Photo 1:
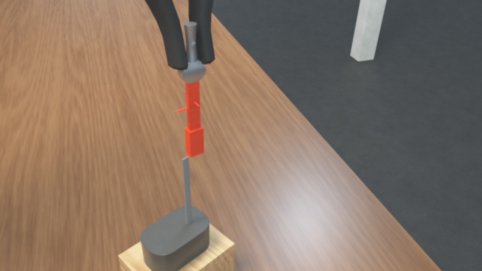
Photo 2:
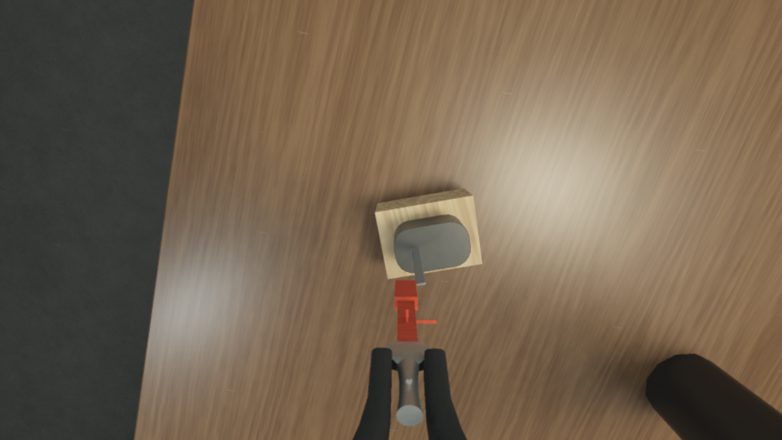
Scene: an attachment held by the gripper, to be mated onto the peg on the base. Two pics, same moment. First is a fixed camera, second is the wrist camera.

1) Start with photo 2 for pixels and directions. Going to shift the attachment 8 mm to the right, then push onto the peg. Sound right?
No. Roll the attachment 10° anticlockwise, as seen from its rear end. Then make that move, and guide it straight on.
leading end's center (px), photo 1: [195, 153]
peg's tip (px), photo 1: [185, 157]
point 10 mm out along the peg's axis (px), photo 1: [184, 145]
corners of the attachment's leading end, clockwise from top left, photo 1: [185, 153], [199, 148], [204, 153], [190, 158]
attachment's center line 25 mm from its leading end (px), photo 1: [193, 120]
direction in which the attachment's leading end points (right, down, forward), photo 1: [-0.03, 0.83, 0.56]
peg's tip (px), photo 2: [420, 284]
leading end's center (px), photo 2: [405, 285]
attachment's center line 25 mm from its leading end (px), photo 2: [406, 309]
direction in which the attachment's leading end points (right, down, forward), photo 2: [0.02, -0.24, 0.97]
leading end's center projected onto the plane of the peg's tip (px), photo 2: [405, 285]
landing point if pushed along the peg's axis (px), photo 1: [195, 153]
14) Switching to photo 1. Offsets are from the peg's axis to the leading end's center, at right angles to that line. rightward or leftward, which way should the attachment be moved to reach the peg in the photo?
leftward
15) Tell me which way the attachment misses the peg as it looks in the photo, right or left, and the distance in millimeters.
Right, 7 millimeters
